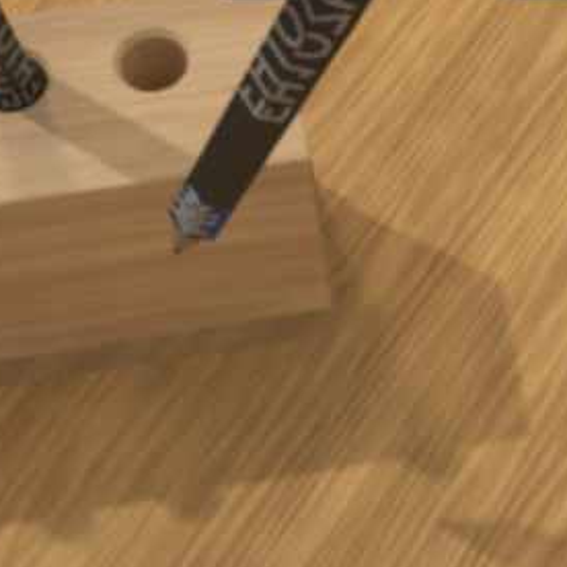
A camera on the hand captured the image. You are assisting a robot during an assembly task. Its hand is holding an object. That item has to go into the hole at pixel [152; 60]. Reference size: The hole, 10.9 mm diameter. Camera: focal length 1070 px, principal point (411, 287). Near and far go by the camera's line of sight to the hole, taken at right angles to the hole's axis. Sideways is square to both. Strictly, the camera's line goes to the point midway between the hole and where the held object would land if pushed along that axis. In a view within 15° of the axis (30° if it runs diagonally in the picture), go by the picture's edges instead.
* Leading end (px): (176, 251)
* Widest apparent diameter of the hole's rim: 70 px
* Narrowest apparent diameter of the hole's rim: 55 px
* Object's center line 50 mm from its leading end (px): (304, 40)
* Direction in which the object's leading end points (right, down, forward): [-0.45, 0.42, 0.79]
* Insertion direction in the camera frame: [0.00, 0.42, 0.91]
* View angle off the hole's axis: 39 degrees
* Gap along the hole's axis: 2 mm
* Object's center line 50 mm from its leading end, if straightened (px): (79, 27)
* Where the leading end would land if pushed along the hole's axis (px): (178, 256)
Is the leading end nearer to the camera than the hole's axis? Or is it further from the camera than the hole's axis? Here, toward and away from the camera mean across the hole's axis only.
Nearer
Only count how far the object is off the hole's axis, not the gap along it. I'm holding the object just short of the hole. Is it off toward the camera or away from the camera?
It's off toward the camera.
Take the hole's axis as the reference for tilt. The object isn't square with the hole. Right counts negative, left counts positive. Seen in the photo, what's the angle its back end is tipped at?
-25°
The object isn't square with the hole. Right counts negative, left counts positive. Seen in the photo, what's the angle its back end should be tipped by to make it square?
25°
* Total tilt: 26 degrees
